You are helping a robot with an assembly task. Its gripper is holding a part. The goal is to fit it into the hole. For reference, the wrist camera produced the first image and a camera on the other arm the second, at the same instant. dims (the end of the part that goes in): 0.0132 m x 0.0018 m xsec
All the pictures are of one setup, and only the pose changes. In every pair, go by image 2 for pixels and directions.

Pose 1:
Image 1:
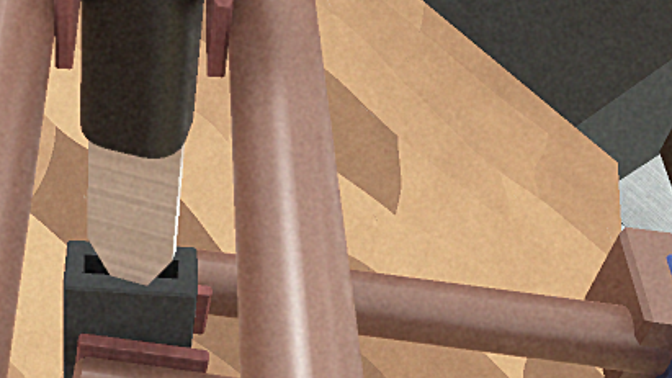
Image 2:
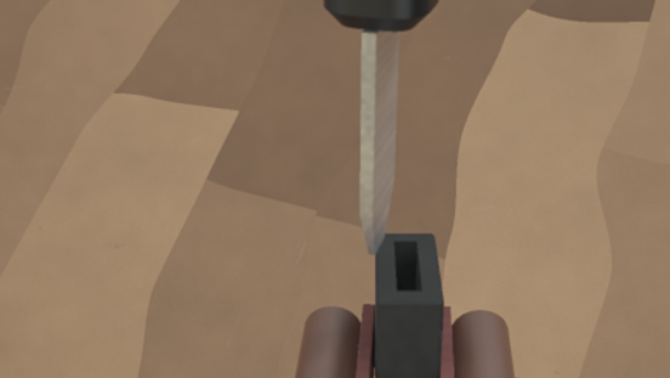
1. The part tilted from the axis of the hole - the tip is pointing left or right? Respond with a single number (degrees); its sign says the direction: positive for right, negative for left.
-1
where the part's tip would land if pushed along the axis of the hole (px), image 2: x=376, y=264
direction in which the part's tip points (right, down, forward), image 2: [-0.03, 0.82, 0.57]

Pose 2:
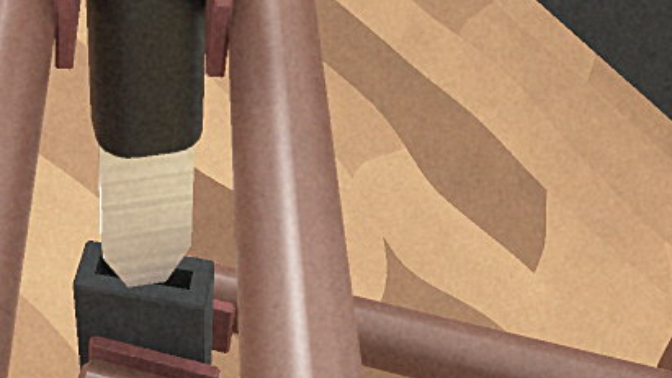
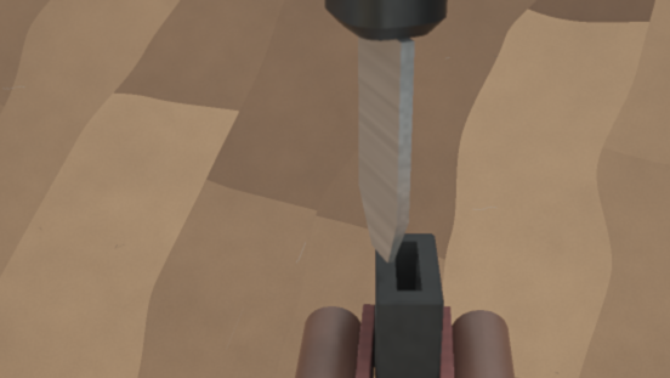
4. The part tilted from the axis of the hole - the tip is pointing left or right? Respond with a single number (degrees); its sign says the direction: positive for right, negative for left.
0
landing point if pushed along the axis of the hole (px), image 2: x=382, y=269
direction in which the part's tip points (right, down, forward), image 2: [-0.01, 0.82, 0.58]

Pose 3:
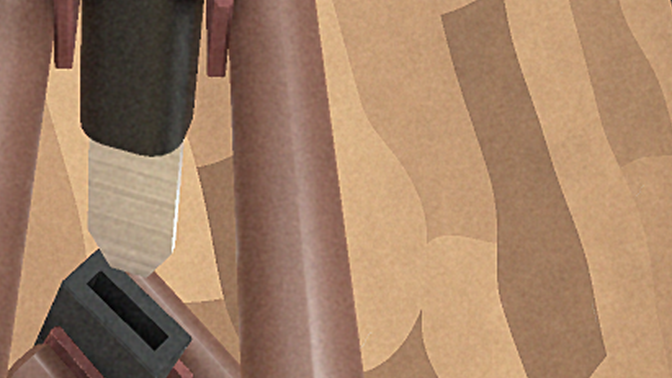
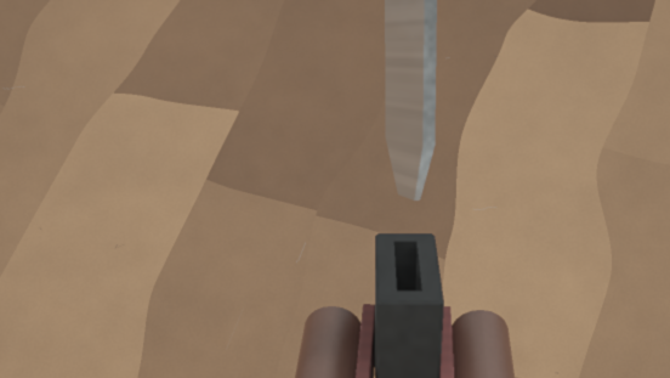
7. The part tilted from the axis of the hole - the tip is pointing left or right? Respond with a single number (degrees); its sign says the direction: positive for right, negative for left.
1
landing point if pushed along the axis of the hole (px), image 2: x=407, y=255
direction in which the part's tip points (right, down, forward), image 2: [0.00, 0.95, 0.32]

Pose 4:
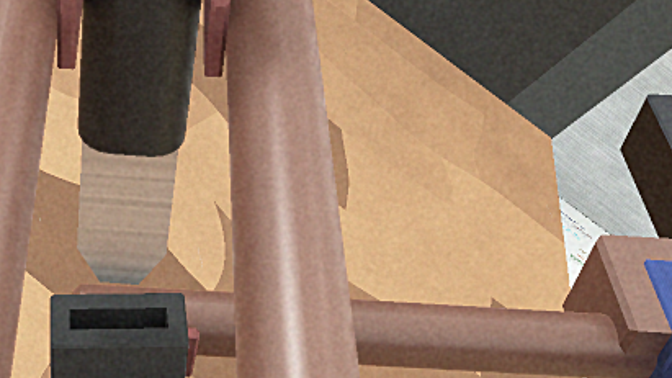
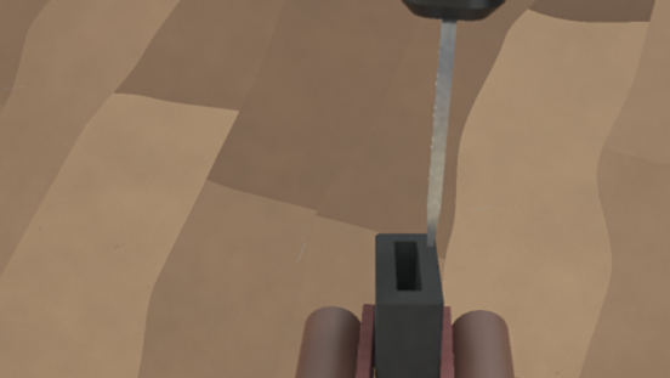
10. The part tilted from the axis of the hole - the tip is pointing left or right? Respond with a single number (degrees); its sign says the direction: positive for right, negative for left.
-2
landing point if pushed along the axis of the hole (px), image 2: x=429, y=265
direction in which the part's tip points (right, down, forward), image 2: [-0.04, 0.81, 0.59]
